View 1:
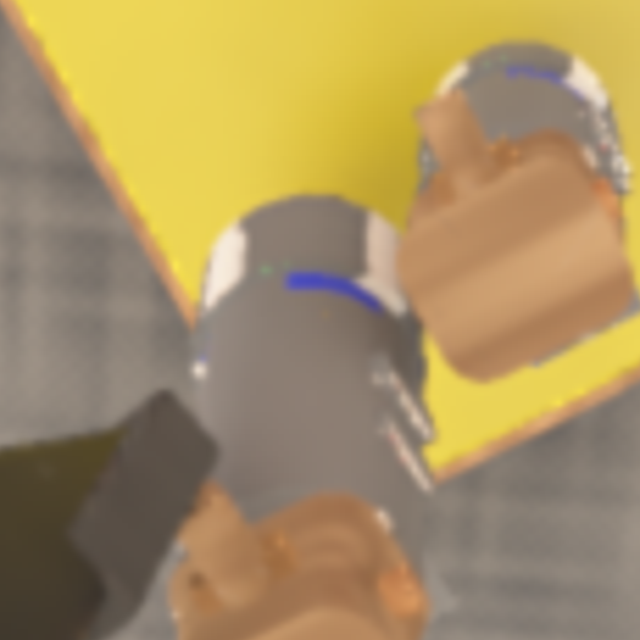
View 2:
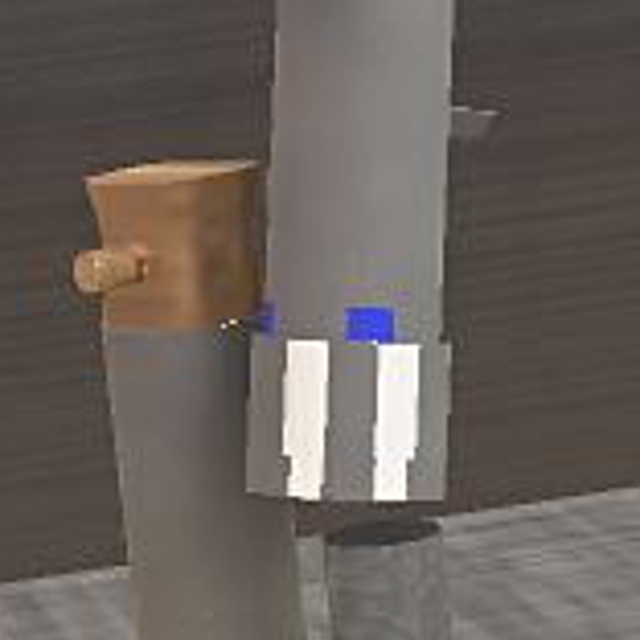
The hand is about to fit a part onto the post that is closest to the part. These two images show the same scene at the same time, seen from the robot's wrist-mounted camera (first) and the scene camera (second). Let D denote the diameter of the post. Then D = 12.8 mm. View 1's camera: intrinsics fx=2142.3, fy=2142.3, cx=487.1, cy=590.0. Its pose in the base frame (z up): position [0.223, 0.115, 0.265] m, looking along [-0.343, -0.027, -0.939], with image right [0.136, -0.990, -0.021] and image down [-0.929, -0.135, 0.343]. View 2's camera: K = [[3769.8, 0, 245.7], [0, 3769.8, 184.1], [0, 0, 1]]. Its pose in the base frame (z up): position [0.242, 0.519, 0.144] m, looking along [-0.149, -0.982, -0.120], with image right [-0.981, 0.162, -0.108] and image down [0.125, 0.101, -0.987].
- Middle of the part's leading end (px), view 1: (312, 298)
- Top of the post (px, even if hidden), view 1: (283, 315)
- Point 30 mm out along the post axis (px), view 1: (244, 394)
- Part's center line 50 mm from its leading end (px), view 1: (302, 553)
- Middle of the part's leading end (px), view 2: (344, 495)
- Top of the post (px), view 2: (381, 533)
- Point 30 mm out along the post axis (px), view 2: (352, 254)
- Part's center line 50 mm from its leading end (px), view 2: (364, 25)
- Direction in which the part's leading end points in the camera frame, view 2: [-0.04, 1.00, -0.01]
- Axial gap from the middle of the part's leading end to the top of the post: 4.0 mm
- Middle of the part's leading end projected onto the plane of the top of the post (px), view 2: (348, 532)
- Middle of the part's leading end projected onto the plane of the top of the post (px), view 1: (316, 289)
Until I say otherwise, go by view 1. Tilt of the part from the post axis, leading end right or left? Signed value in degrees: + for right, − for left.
-4
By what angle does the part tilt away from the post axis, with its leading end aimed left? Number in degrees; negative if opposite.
4
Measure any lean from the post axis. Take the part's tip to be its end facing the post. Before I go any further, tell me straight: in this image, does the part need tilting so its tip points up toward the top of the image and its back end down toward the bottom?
No
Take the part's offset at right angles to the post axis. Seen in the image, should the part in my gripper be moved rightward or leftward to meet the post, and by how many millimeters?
Leftward, 3.3 mm
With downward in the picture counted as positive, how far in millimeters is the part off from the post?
-2.6 mm
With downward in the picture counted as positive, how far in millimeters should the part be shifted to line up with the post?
+2.6 mm
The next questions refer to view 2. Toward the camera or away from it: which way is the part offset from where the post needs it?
Away
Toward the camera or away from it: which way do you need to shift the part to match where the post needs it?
Toward
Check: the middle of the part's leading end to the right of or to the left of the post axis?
Left
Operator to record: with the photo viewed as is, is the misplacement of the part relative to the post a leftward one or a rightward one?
Leftward
